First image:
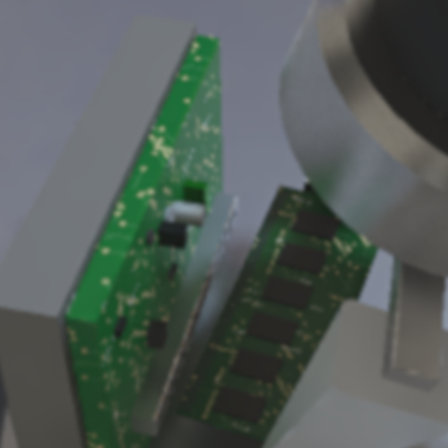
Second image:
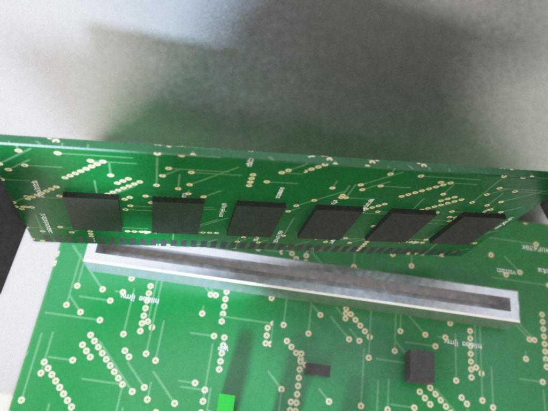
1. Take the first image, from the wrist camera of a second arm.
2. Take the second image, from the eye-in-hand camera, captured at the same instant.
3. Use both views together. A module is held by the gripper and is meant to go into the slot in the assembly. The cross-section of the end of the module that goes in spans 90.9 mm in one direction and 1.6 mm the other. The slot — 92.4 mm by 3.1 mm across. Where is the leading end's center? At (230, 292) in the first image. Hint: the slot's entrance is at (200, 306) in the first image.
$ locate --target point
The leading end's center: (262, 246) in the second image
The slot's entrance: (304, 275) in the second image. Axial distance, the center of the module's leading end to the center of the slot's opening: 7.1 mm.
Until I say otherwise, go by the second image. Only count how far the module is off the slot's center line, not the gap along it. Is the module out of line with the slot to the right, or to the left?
left

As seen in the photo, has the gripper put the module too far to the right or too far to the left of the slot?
It has put it too far to the left.

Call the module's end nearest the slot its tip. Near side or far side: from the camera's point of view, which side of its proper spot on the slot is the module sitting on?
Far side

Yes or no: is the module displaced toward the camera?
No

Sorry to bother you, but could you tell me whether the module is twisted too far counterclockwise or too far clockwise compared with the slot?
Counterclockwise

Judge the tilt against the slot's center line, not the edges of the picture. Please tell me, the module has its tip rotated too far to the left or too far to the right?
Too far to the left.
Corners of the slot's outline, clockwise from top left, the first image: (235, 205), (235, 212), (158, 423), (158, 417)
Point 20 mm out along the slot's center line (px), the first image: (264, 317)
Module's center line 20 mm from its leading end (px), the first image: (291, 309)
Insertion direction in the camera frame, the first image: [-0.97, -0.18, 0.16]
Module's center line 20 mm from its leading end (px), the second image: (282, 208)
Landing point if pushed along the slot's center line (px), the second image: (260, 257)
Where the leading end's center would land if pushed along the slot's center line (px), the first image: (208, 289)
